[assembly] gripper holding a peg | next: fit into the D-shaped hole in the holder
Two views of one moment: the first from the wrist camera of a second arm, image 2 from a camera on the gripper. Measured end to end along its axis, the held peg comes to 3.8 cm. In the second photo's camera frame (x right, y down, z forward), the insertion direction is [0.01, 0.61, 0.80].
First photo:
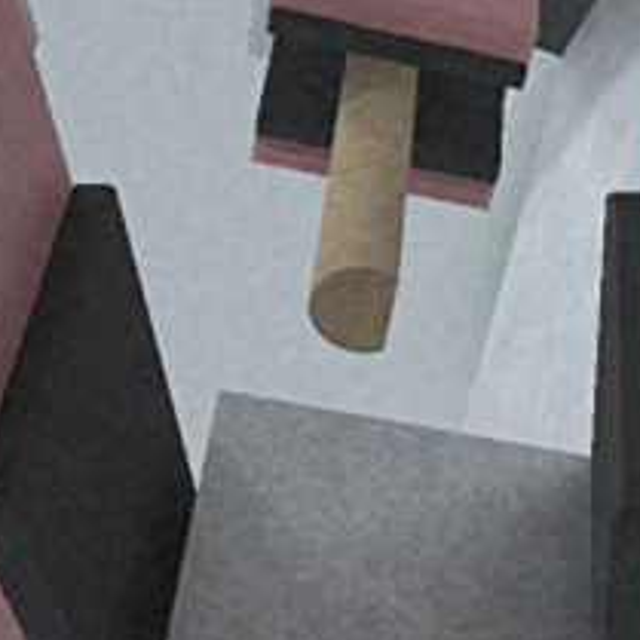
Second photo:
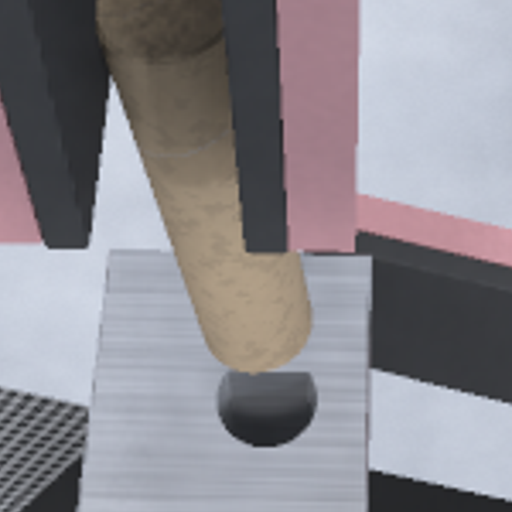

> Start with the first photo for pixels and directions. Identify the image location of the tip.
[361, 313]
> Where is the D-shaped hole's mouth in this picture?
[366, 499]
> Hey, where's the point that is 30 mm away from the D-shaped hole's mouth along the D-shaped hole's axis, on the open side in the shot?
[398, 214]
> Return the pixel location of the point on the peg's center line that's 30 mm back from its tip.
[385, 106]
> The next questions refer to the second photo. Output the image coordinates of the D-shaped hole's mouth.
[266, 399]
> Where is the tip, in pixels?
[257, 322]
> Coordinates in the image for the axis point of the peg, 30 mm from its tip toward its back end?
[190, 88]
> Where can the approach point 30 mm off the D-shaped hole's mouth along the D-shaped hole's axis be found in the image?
[251, 213]
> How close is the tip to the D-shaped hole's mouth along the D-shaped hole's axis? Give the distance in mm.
17.8 mm
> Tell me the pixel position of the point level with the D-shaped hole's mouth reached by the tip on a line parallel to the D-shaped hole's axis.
[266, 421]
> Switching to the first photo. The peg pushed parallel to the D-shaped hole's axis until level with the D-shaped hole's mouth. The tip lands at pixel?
[337, 494]
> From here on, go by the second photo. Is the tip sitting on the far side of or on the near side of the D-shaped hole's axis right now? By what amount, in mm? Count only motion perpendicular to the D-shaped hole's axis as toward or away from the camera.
near side, 1.9 mm
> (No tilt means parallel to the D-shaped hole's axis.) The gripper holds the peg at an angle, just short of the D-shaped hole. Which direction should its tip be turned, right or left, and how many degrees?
Left, 5.1 degrees
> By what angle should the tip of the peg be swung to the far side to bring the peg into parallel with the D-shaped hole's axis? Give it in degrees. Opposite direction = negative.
+0.5
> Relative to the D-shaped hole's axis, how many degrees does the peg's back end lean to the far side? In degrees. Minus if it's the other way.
+0.5
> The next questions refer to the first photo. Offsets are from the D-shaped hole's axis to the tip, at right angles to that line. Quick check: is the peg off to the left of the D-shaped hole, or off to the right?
It's off to the left.
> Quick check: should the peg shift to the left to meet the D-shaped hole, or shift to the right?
It should shift to the right.
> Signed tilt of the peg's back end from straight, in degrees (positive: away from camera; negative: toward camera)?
+5.1°
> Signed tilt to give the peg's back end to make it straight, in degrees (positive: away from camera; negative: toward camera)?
-5.1°
